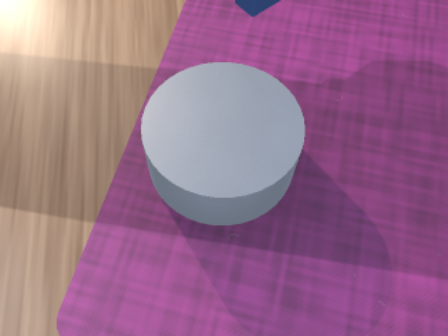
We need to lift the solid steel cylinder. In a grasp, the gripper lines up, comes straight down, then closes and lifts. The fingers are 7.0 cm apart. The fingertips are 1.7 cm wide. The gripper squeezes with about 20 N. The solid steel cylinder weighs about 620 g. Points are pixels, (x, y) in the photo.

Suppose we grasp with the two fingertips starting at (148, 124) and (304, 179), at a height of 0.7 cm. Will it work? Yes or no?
Yes
